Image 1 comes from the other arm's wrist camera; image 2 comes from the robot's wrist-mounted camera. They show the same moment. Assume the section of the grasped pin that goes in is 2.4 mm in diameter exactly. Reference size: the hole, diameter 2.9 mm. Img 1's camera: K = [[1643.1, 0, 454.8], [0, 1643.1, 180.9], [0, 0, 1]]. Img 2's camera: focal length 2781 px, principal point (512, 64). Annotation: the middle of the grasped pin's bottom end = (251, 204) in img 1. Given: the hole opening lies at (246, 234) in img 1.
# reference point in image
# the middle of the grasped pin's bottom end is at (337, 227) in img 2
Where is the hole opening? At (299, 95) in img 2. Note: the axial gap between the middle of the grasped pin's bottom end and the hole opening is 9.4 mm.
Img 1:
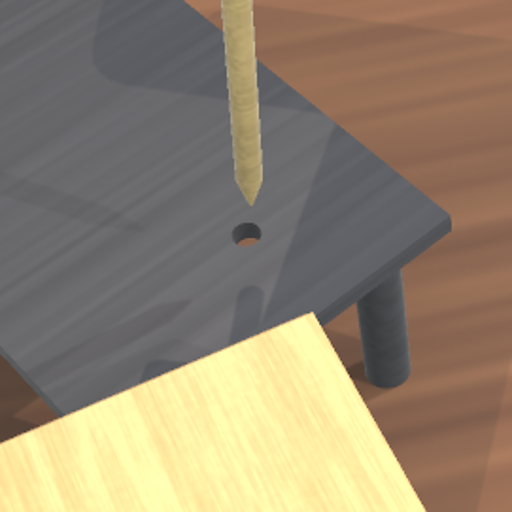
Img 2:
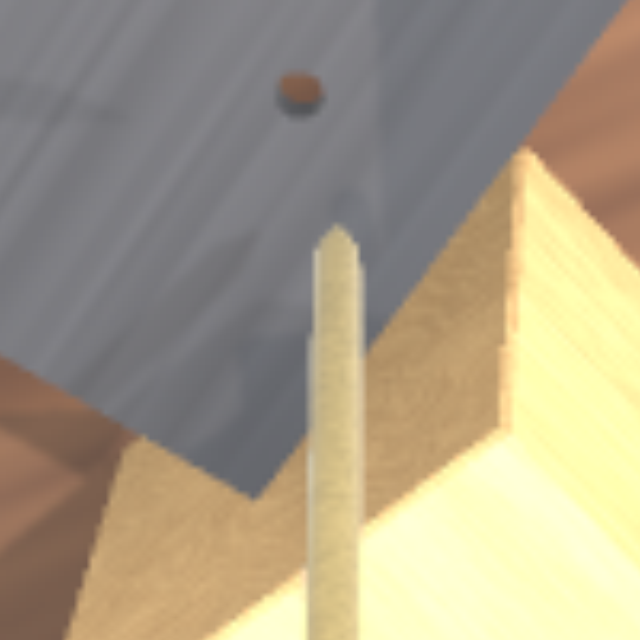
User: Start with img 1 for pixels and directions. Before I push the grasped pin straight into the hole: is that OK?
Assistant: Not yet. Tilt the grasped pin's tail end 4° left, pivoting on its leading end. Move the grasped pin 1.0 mm left and 4.5 mm away from the camera. Then guide it straight in.
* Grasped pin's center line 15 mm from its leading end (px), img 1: (242, 89)
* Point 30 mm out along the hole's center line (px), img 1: (199, 5)
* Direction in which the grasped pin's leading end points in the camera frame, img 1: [-0.05, 0.65, 0.76]
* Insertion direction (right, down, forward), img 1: [0.03, 0.65, 0.76]
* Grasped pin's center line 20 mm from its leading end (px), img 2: (335, 409)
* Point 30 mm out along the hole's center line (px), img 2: (235, 351)
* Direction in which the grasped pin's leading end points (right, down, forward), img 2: [-0.05, -0.38, 0.92]
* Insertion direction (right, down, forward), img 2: [0.03, -0.39, 0.92]
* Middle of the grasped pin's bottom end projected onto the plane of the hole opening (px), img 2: (351, 154)
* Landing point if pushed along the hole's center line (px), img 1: (263, 268)
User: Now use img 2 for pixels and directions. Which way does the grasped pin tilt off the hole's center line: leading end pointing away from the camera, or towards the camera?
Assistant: Away
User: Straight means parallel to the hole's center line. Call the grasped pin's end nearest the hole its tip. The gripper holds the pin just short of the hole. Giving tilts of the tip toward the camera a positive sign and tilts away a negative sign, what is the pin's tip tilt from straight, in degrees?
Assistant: -2°
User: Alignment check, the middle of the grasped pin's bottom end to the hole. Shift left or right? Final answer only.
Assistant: Left
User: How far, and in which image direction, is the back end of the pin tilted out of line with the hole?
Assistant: 5° to the right
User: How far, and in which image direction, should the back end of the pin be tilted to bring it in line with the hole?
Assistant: 5° to the left
